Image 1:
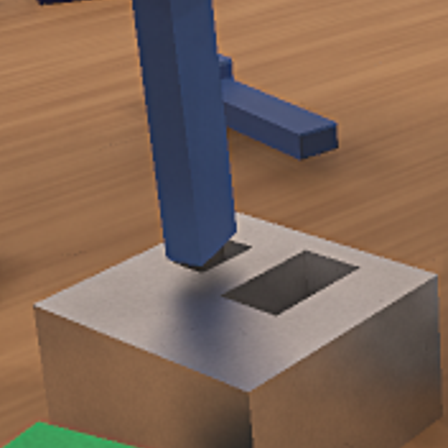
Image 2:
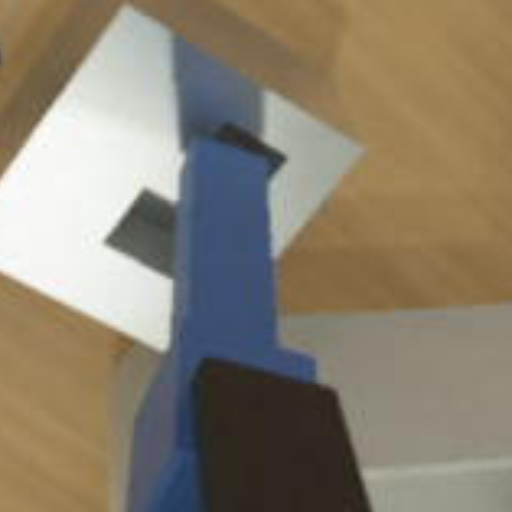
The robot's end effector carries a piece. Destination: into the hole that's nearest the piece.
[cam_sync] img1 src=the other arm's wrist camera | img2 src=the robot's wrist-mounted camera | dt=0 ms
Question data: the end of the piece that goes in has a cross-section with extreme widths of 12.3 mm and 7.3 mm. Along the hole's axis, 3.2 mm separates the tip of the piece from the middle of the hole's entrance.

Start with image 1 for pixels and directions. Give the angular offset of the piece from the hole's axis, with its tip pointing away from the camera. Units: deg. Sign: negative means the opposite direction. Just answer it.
6

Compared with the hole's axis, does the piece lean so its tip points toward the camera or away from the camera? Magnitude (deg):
6° away

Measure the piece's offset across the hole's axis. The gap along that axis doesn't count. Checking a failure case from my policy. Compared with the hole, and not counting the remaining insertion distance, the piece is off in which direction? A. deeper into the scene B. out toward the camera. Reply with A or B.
B

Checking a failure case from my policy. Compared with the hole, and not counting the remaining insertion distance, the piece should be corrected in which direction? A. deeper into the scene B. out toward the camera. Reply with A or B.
A

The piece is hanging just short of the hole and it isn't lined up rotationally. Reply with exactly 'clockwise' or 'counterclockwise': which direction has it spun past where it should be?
counterclockwise

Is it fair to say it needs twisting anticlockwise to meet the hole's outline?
No

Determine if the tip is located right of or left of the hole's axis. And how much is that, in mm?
1.7 mm left
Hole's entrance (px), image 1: [213, 254]
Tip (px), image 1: [202, 248]
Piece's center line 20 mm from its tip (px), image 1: [190, 150]
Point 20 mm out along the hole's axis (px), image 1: [203, 153]
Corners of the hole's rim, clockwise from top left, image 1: [171, 262], [223, 237], [253, 247], [202, 273]
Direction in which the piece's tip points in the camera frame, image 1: [0.01, 0.90, 0.44]
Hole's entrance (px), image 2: [244, 156]
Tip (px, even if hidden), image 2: [222, 163]
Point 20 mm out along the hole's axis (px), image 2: [261, 222]
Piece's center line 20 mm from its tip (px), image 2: [222, 232]
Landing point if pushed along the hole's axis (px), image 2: [220, 153]
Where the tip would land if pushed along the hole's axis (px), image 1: [204, 264]

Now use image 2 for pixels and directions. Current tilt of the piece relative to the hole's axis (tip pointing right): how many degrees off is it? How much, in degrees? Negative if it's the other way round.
6

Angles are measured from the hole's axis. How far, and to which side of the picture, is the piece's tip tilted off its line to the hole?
6° to the right
